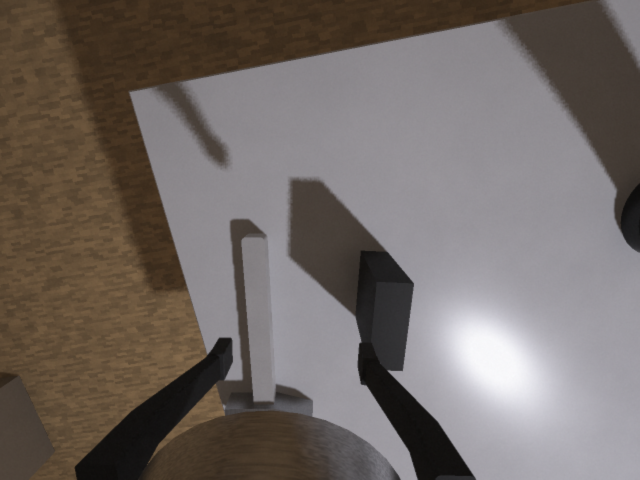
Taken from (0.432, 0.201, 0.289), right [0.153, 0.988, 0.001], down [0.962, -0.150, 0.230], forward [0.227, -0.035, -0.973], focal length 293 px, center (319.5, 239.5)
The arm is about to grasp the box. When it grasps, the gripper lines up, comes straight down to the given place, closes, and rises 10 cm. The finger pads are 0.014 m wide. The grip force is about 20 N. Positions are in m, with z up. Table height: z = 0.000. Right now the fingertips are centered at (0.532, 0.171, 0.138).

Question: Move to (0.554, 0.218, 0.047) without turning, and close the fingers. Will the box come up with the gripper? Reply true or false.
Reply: true
